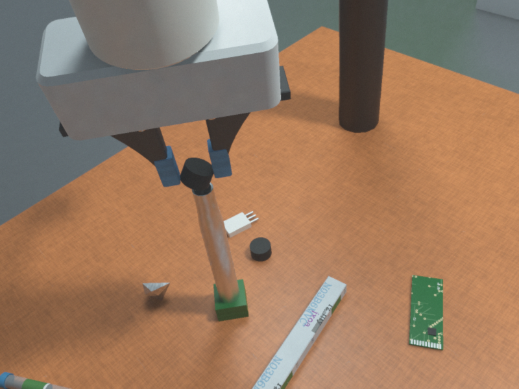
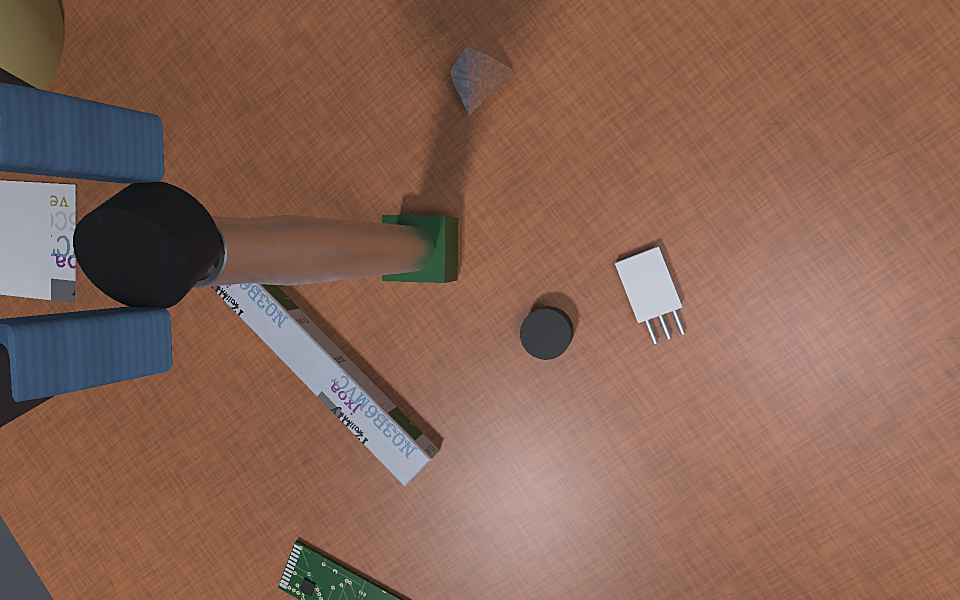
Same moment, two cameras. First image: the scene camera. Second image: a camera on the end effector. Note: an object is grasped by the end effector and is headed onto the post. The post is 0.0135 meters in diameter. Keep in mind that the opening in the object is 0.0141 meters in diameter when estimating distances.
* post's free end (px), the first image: [202, 188]
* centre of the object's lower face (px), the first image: [194, 181]
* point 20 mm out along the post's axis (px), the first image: [196, 164]
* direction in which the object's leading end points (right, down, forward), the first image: [-0.36, 0.77, 0.52]
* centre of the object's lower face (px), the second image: [167, 229]
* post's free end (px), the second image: [194, 251]
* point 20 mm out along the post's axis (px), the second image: [106, 252]
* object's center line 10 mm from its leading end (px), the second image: [136, 258]
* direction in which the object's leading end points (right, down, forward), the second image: [0.10, -0.55, 0.83]
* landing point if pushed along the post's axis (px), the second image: [193, 230]
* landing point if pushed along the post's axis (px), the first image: [196, 189]
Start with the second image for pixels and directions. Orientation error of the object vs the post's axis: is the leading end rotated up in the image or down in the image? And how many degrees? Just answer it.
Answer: up, 28.2°
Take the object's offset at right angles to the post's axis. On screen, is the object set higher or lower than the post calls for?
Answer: higher
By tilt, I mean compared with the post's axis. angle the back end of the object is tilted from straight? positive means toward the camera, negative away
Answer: +7.9°
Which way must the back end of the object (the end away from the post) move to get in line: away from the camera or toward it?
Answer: Away from the camera
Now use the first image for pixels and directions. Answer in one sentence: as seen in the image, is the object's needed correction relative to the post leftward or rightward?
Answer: Its needed correction is rightward.
